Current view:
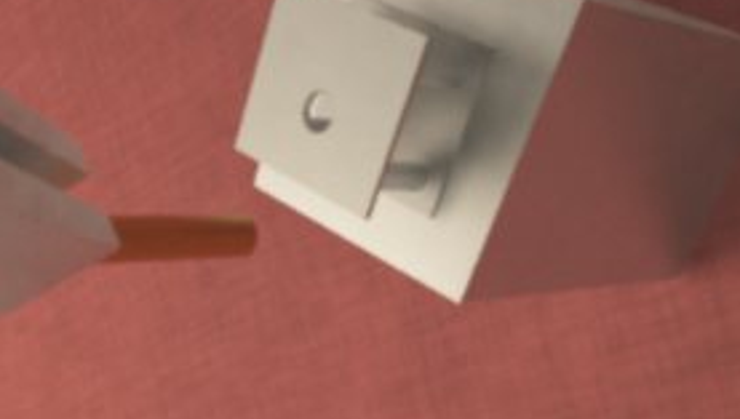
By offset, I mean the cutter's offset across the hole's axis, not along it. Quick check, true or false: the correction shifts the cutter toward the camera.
False

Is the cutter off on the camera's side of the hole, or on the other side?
the camera's side

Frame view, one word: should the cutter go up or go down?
up

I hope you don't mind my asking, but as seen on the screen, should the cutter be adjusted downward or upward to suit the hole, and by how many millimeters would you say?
Upward, 18.8 mm
